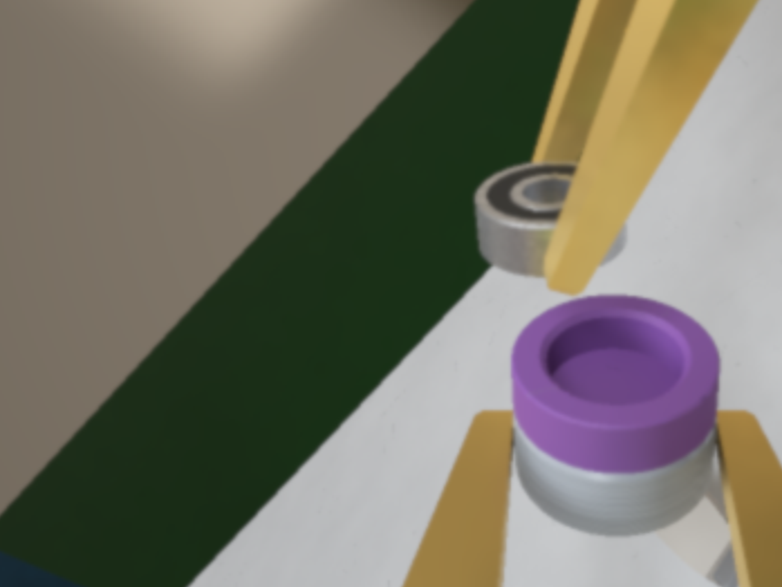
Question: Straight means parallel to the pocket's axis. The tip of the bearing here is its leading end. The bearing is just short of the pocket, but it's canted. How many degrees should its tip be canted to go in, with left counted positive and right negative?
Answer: +2°
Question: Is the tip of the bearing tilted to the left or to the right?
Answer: The tip is tilted to the right.
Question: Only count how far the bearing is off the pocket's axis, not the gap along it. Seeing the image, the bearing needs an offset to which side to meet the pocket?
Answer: The right
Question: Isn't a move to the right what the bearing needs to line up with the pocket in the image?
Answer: Yes
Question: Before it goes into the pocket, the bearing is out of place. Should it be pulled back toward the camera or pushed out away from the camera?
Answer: Pushed out
